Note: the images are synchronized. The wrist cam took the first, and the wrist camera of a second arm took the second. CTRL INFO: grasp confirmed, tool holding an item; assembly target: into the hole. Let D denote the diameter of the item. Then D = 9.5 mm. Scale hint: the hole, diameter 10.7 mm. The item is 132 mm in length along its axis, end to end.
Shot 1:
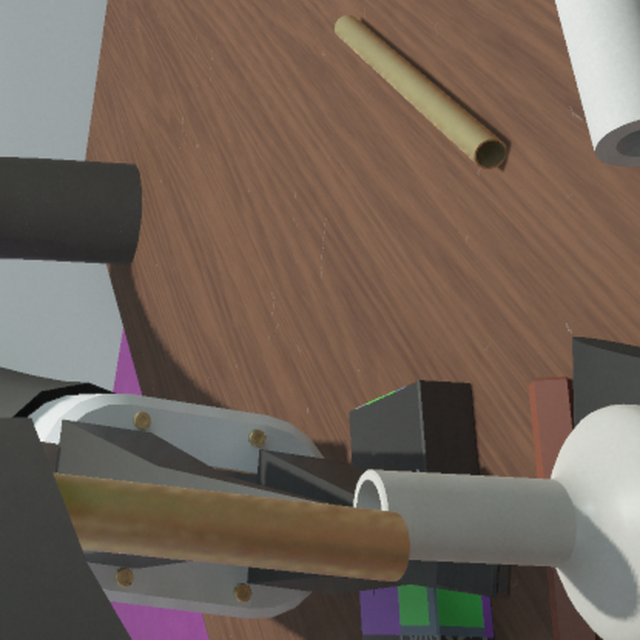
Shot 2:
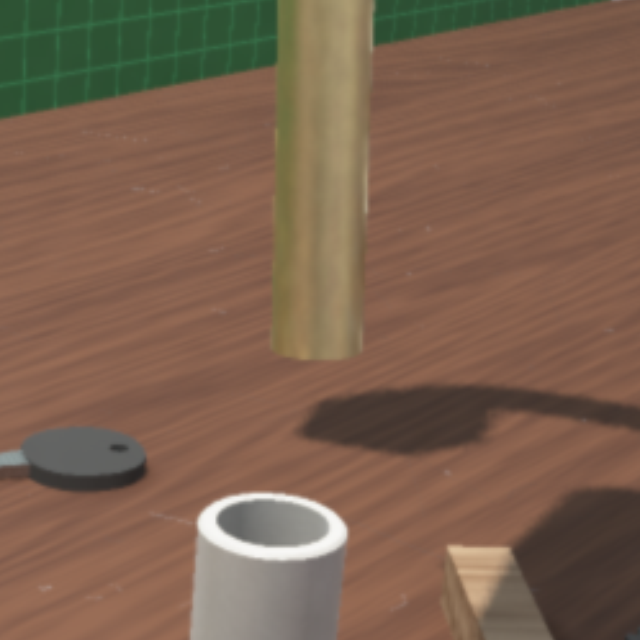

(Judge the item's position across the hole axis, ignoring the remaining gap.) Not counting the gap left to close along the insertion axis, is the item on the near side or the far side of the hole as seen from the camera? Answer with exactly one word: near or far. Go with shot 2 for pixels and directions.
far

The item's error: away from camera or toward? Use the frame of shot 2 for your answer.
Away from the camera.

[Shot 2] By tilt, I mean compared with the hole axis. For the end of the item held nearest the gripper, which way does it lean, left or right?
left

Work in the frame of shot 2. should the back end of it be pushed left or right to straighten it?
right

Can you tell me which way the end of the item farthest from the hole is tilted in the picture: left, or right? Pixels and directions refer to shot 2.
Left

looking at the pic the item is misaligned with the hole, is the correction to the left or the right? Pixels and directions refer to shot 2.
to the left

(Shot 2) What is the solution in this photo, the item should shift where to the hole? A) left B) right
A

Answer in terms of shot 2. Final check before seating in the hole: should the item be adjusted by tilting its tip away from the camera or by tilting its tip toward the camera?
It should be adjusted by tilting its tip 6° away from the camera.
